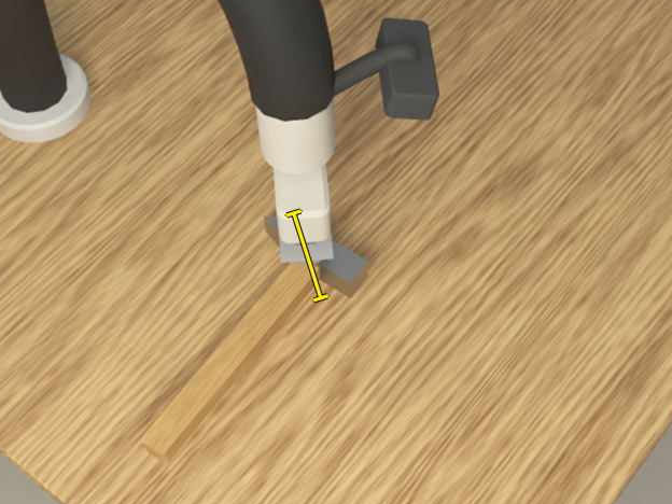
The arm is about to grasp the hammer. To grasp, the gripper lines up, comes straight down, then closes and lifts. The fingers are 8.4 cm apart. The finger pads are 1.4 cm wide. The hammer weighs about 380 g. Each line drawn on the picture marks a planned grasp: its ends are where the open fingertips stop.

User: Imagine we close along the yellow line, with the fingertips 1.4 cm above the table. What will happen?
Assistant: It slips out of the fingers as they lift.
